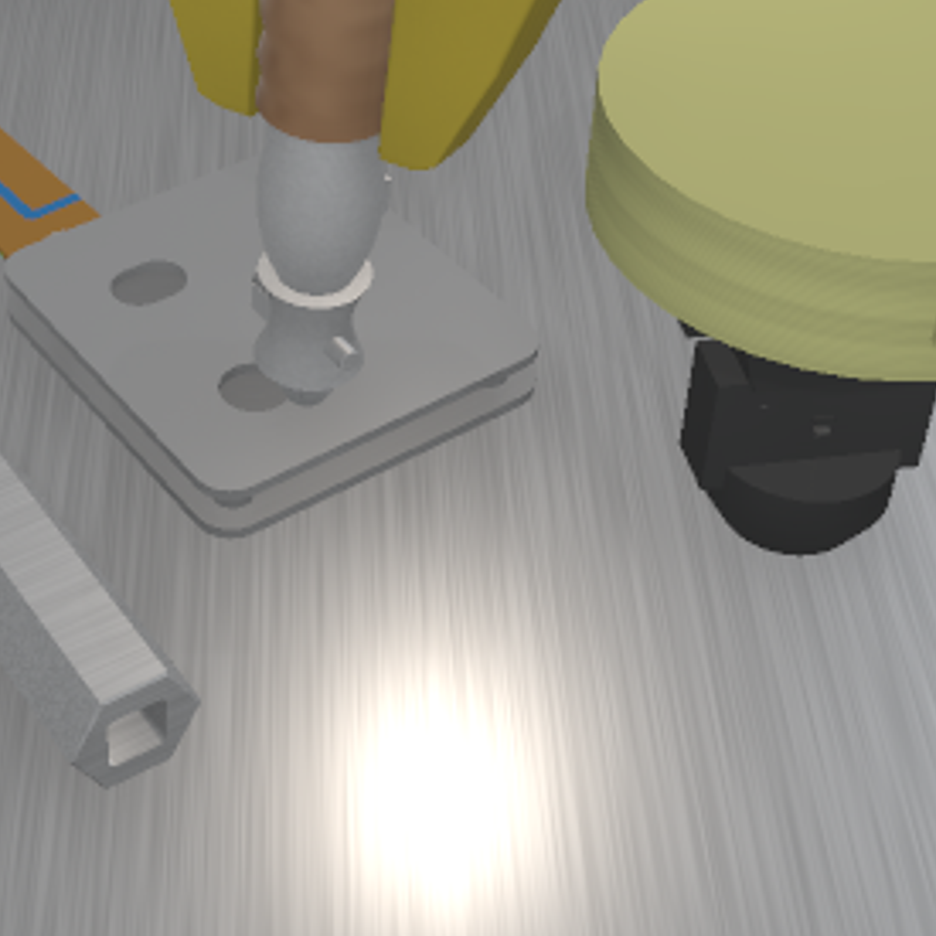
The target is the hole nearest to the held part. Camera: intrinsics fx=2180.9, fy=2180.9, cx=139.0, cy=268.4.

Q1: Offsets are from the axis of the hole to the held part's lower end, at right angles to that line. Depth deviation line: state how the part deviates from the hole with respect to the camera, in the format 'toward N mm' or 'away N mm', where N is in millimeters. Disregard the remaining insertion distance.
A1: toward 3.5 mm

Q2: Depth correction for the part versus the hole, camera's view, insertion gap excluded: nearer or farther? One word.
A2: farther

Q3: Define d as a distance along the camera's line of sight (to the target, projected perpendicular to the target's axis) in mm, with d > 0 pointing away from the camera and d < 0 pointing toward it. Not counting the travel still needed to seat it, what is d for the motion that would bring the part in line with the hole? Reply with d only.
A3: 3.5

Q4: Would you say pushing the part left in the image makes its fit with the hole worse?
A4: No

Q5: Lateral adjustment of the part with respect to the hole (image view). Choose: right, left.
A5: Left

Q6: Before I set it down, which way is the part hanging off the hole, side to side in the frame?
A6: Right

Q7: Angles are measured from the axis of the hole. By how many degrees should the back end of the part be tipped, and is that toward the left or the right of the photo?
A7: 2°, toward the left.

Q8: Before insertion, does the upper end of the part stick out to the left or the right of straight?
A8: right

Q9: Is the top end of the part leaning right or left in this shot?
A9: Right.
